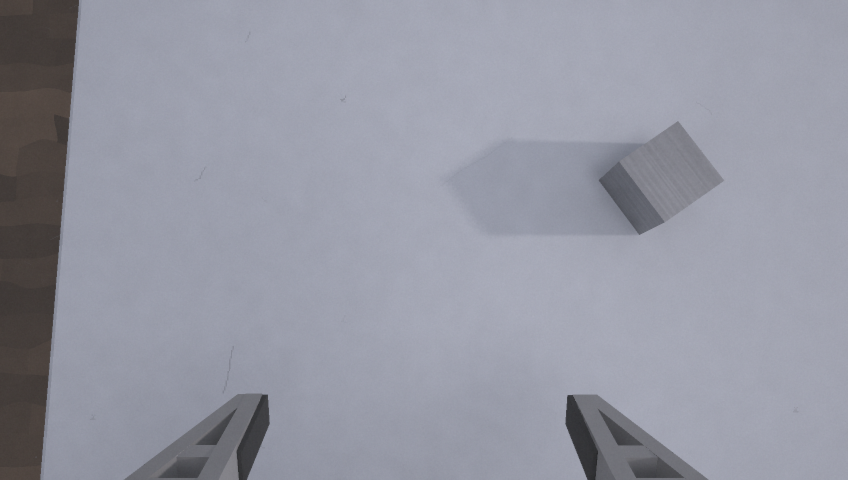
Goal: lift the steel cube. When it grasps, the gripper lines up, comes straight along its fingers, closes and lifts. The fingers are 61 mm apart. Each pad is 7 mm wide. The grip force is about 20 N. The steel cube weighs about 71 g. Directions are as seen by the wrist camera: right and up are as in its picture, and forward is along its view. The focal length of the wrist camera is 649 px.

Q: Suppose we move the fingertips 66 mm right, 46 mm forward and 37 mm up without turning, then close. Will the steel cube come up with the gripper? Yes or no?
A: No

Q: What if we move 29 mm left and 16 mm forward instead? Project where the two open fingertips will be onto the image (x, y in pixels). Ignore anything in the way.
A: [159, 389] and [425, 390]

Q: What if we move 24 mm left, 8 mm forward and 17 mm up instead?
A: [165, 319] and [446, 319]

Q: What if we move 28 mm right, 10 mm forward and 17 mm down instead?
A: [406, 471] and [681, 472]
